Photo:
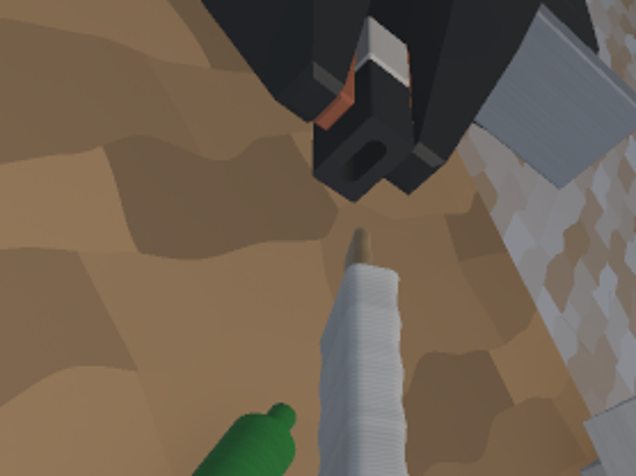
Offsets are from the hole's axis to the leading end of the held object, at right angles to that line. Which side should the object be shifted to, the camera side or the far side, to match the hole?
The camera side, 4.7 mm.
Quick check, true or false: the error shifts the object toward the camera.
False
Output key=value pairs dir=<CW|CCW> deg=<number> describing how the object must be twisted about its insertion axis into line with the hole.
dir=CW deg=25
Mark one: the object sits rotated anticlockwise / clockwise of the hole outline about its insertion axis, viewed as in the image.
anticlockwise
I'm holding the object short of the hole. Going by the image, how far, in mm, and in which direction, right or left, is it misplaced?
0.8 mm, left
